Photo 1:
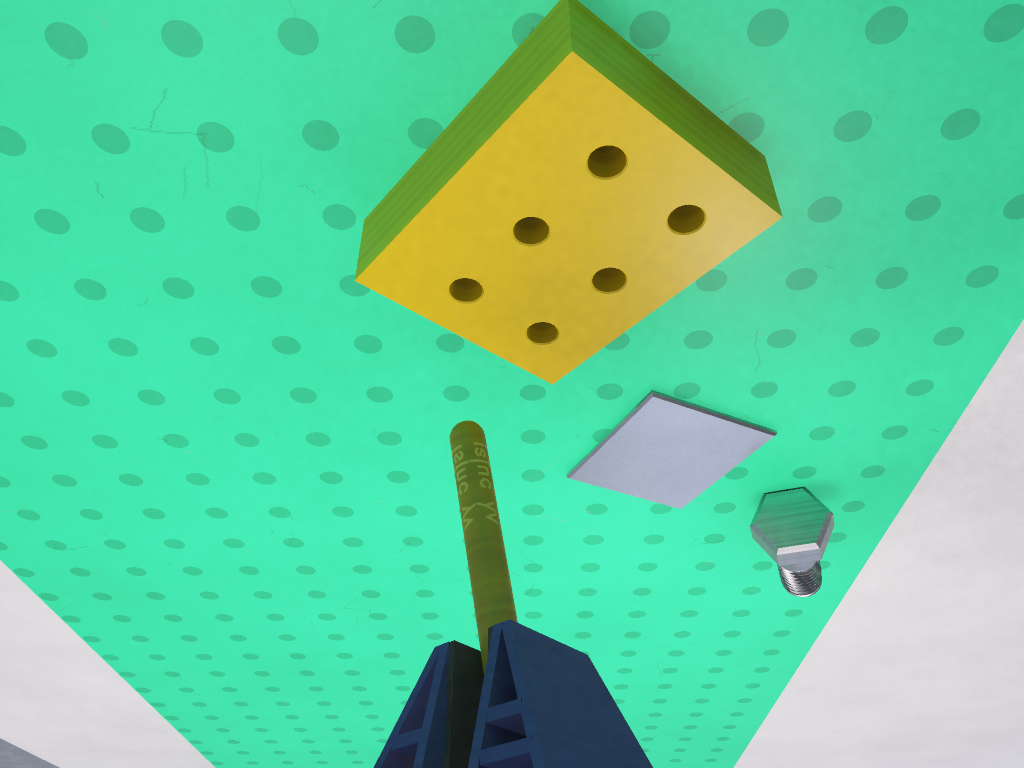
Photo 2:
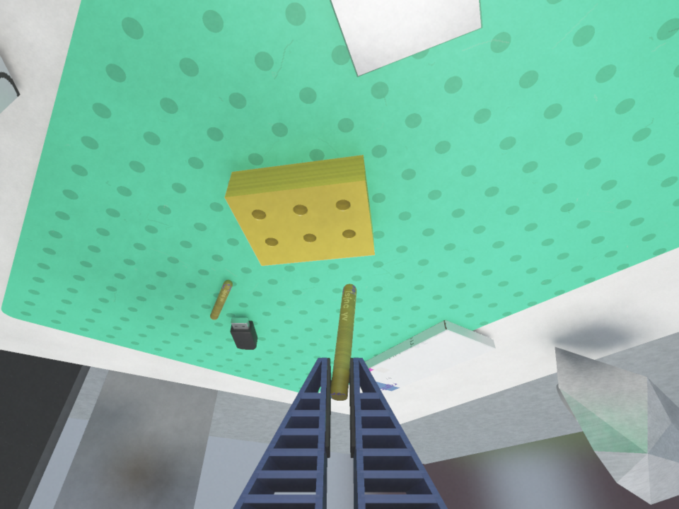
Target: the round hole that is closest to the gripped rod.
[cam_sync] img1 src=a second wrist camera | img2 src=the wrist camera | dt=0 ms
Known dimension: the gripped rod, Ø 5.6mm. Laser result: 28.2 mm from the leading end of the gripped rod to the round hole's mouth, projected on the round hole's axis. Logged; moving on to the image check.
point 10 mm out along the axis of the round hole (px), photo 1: (463, 333)
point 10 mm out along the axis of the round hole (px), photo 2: (349, 251)
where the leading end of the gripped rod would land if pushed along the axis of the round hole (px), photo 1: (470, 295)
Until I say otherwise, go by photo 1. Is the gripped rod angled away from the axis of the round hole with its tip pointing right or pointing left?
left
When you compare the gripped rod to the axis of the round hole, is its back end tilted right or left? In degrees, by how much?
right, 10°
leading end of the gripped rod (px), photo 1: (465, 423)
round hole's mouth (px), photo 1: (465, 291)
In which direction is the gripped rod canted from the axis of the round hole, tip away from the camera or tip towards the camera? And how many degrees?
towards, 1°
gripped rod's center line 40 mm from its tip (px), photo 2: (340, 379)
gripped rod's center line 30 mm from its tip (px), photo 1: (494, 603)
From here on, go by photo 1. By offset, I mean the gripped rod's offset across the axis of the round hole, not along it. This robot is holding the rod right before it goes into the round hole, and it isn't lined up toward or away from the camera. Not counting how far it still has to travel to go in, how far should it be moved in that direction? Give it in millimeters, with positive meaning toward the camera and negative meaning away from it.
+1.0 mm
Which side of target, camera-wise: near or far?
Far.
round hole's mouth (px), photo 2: (348, 234)
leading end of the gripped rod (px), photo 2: (350, 285)
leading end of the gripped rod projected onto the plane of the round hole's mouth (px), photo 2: (349, 232)
